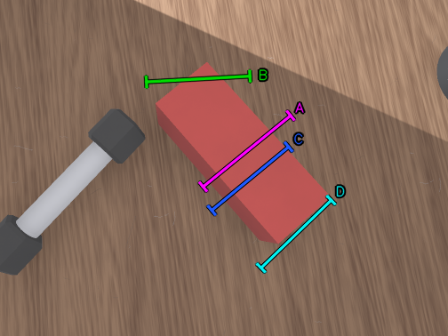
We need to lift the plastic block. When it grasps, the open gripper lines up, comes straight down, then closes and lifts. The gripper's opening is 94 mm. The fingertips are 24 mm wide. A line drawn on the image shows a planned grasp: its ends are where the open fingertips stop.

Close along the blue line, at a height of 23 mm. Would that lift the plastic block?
Yes
